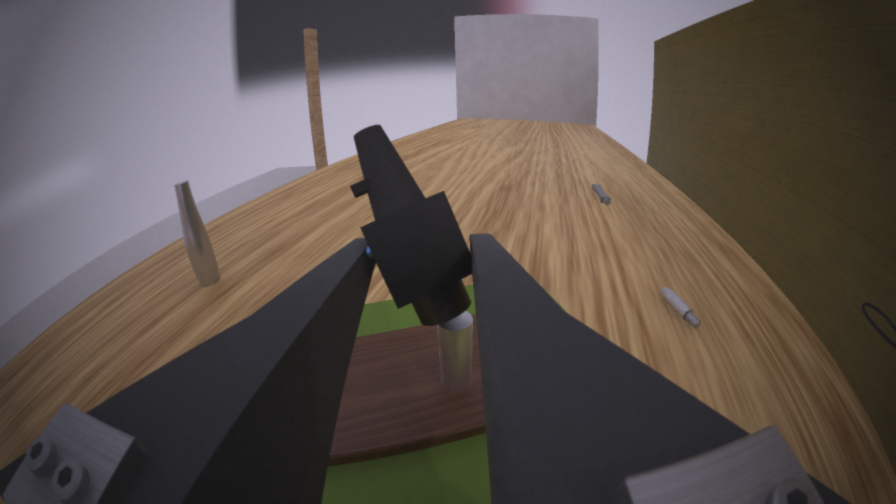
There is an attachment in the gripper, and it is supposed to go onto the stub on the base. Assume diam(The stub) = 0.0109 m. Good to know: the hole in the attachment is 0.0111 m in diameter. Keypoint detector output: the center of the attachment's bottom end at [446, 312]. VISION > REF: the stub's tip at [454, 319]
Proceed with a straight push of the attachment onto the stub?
Not yet. Tilt the attachment's back end 21° right and 17° toward the camera, pivoting on its bottom. Move the attachment 2.4 mm right and 2.3 mm away from the camera. Then push it straight on.
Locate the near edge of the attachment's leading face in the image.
[443, 323]
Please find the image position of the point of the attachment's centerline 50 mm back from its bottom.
[375, 150]
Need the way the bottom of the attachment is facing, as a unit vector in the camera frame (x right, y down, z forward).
[0.39, 0.91, 0.17]
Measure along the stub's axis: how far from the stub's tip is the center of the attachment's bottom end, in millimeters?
4.4 mm
